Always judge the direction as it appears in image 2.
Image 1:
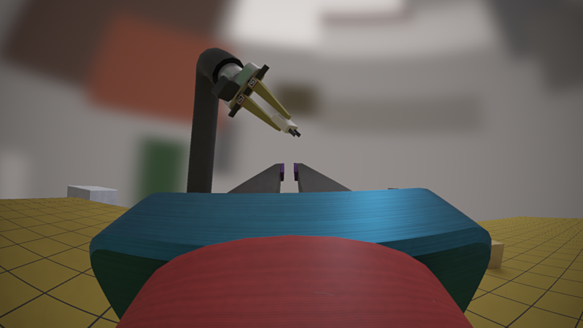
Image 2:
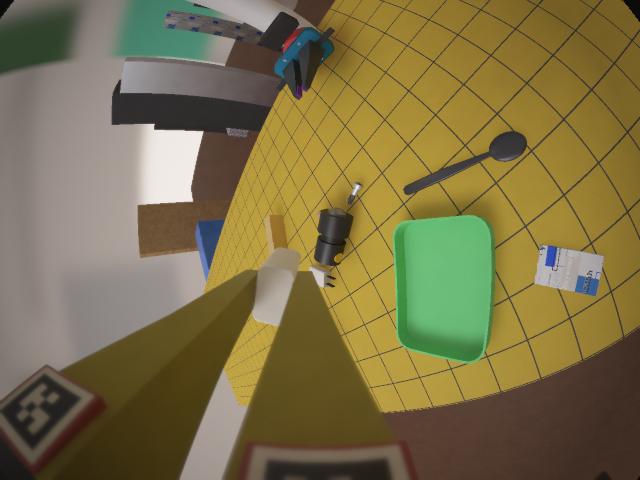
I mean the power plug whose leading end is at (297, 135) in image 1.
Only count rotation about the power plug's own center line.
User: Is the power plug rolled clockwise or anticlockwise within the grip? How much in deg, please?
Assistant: clockwise, 12°
